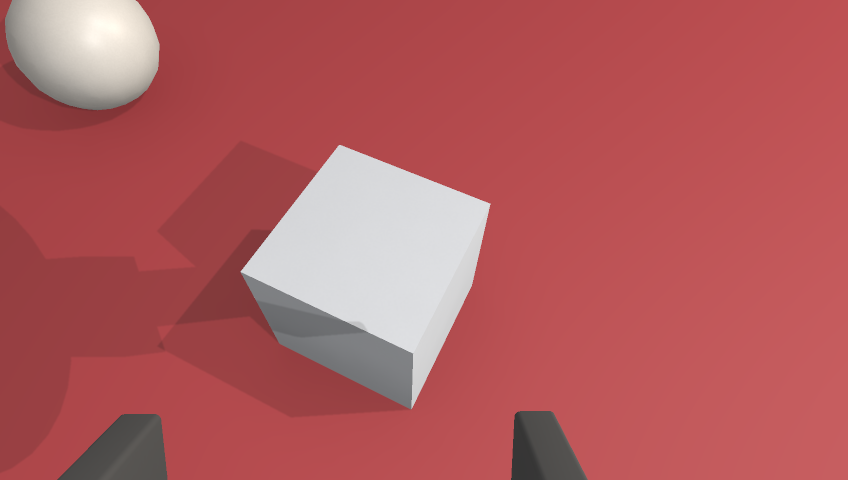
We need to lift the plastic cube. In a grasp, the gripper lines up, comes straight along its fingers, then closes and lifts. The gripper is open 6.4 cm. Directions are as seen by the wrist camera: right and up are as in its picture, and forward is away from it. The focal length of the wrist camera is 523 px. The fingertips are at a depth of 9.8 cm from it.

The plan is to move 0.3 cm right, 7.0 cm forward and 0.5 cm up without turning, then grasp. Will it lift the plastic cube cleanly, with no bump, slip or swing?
No.

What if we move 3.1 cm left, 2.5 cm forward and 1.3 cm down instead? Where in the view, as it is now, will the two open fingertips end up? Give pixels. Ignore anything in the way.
(90, 462) and (365, 459)

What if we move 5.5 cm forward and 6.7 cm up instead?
(261, 143) and (479, 145)

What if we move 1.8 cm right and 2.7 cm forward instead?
(300, 402) and (567, 400)
